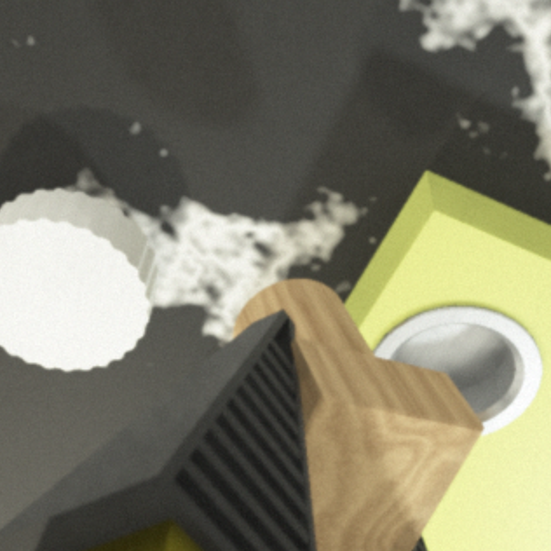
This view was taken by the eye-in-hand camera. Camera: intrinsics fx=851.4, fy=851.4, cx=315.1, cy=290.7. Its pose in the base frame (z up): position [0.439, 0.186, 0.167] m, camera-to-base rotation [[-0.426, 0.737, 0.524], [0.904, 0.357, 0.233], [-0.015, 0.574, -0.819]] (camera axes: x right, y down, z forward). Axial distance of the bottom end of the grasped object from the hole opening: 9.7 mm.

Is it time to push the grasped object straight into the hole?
Not yet. Tilt the grasped object's back end 17° left and 3° farther from the camera, pivoting on its leading end. Move the grasped object 34.5 mm right and 24.3 mm farther from the camera. Then push it straight in.
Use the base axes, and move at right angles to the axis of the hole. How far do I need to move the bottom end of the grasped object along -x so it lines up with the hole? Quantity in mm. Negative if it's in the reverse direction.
-3.3
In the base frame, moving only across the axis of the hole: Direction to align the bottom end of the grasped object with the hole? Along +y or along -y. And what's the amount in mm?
42.1 mm +y
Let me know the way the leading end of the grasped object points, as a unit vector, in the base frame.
[0.20, -0.23, -0.95]
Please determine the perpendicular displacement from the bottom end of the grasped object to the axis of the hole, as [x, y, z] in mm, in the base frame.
[3.3, 42.1, 0.0]
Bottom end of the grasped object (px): (290, 330)
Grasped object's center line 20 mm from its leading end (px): (317, 386)
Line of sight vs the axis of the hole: 42°
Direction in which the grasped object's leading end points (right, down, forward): [-0.28, -0.48, 0.83]
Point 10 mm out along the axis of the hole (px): (459, 408)
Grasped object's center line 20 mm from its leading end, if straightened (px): (286, 396)
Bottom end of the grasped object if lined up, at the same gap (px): (459, 407)
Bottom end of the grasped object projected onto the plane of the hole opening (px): (292, 302)
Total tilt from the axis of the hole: 18°
